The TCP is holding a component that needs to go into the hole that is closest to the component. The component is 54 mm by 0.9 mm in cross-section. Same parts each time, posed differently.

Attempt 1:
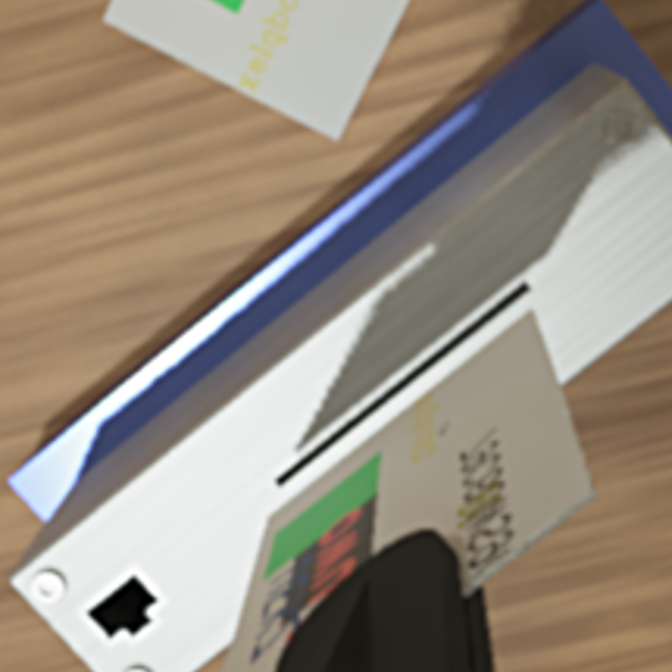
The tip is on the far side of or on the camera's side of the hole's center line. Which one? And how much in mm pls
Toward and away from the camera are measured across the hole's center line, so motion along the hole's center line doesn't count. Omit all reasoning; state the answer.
0.0 mm
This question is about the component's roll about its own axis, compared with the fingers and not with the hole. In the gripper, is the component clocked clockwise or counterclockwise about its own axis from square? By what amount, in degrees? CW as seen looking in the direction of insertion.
0 degrees
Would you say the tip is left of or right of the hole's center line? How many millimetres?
0.0 mm
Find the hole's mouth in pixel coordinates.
(400, 386)
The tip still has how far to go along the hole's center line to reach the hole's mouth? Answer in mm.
17.1 mm

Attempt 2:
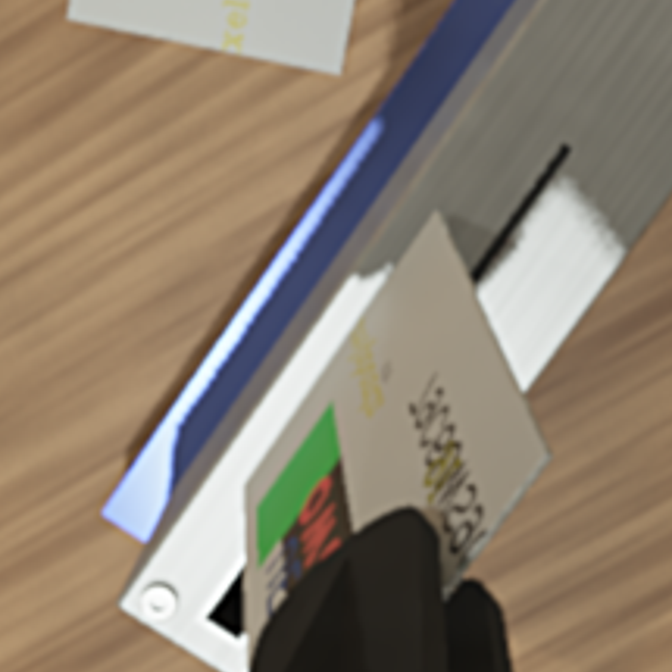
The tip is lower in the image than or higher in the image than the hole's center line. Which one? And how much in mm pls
9.3 mm lower
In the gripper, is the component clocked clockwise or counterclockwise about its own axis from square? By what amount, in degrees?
16 degrees counterclockwise
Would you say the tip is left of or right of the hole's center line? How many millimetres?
19.5 mm left
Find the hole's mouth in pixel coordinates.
(464, 291)
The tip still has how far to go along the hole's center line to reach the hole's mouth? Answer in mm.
Hard to tell from nearly end-on: about 0 to 10 mm. A look from the side would help.

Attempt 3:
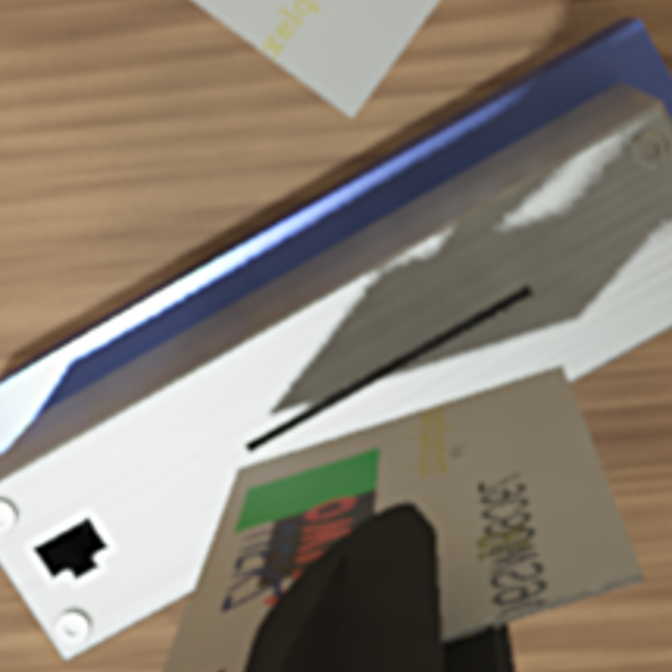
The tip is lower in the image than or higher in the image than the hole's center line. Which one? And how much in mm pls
3.7 mm lower
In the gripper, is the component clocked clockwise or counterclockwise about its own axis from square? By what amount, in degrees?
21 degrees clockwise
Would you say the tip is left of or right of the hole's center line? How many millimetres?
2.3 mm right
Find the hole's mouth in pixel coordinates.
(387, 370)
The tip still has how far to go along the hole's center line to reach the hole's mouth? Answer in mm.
Hard to tell from nearly end-on: about 0 to 25 mm. A look from the side would help.

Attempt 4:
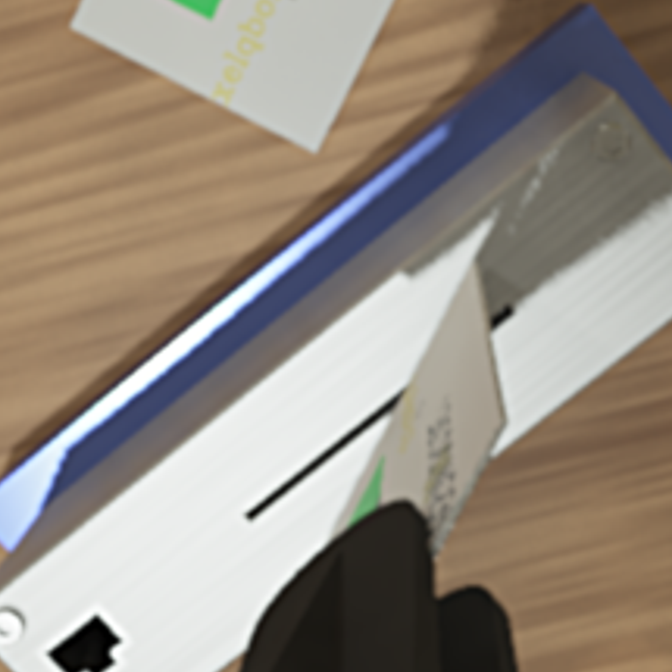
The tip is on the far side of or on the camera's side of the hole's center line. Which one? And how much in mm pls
1.6 mm to the camera's side
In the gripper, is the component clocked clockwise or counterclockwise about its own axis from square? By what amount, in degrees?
24 degrees counterclockwise
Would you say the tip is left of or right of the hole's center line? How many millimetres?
3.0 mm right
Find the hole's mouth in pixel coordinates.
(377, 415)
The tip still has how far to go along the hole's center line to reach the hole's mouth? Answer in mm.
2.7 mm

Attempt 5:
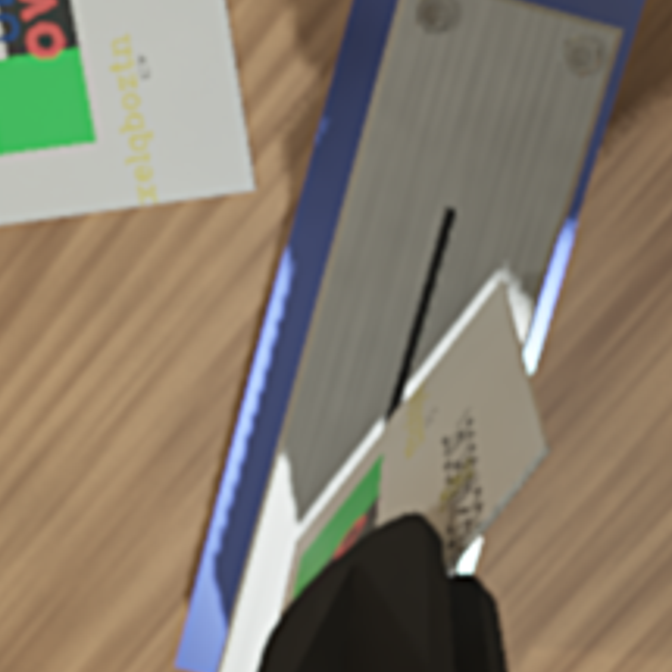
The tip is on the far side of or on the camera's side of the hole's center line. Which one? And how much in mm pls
5.5 mm to the far side
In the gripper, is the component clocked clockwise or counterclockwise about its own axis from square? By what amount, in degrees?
14 degrees counterclockwise
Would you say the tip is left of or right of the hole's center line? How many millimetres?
0.8 mm left
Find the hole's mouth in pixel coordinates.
(404, 373)
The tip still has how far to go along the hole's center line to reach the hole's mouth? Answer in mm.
Hard to tell from nearly end-on: about 0 to 13 mm. A look from the side would help.

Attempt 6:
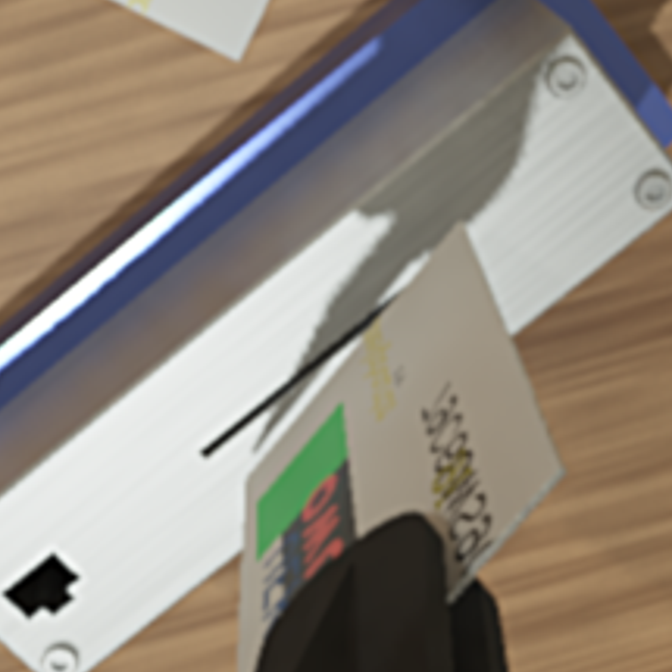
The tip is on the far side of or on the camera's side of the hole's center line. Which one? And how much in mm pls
1.6 mm to the camera's side
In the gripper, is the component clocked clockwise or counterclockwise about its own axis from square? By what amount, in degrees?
12 degrees counterclockwise
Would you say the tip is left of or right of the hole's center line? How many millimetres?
3.0 mm right
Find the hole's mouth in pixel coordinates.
(332, 351)
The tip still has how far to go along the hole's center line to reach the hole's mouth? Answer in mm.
6.1 mm

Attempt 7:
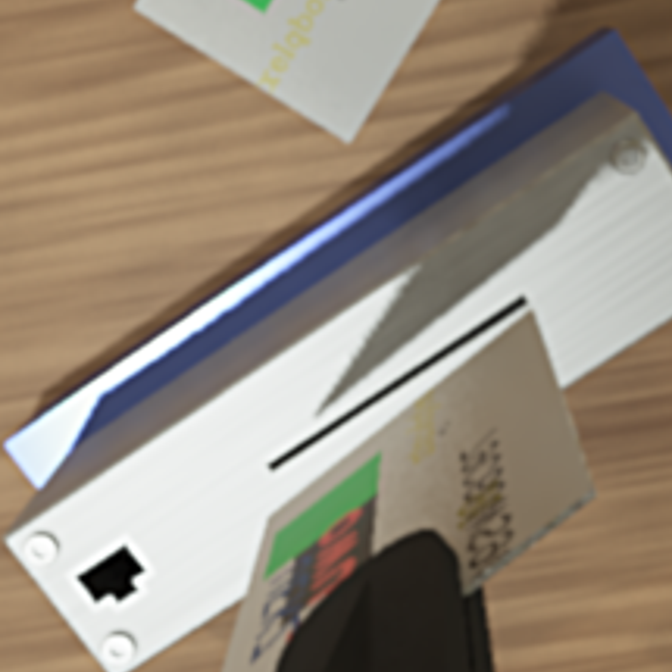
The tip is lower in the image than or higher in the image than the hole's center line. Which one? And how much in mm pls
2.9 mm higher
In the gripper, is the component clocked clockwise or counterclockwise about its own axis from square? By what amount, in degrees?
0 degrees
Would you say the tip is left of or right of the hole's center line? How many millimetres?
1.0 mm right
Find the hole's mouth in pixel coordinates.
(396, 385)
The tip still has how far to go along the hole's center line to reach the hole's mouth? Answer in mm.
28.3 mm
